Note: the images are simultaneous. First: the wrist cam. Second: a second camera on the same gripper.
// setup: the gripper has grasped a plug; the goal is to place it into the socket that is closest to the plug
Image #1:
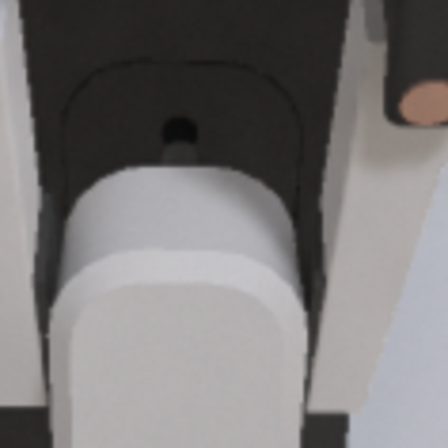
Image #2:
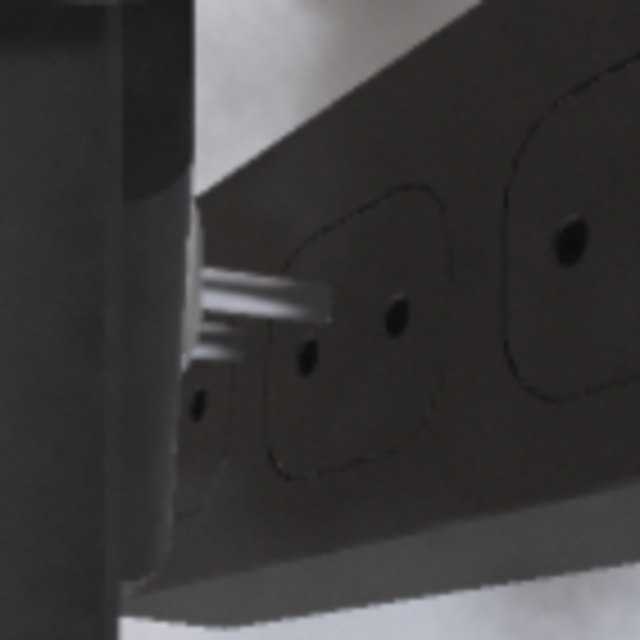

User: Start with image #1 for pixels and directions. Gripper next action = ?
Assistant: Tilt the plug's rear end 3.7° left, pivoting on its leading end. Move the plug 0.5 mm left and 1.5 mm to the far side. Then slide it straight in.
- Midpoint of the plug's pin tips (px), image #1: (178, 224)
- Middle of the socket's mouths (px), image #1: (178, 201)
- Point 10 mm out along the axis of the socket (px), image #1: (172, 235)
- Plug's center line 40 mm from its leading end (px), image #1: (175, 398)
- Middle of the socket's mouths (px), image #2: (348, 338)
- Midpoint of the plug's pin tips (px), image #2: (283, 326)
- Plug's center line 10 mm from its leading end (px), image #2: (207, 316)
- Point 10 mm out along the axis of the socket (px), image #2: (275, 323)
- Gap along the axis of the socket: 9.7 mm
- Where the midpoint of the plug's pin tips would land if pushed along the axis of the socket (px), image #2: (355, 341)
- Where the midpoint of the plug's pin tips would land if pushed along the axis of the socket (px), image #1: (184, 192)
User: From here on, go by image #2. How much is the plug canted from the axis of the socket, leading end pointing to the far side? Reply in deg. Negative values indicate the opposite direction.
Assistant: 1.4
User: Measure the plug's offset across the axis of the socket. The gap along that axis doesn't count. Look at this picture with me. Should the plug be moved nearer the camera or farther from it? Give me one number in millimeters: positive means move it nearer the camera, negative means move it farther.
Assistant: -1.5 mm
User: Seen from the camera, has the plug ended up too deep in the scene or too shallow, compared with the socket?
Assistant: Too shallow
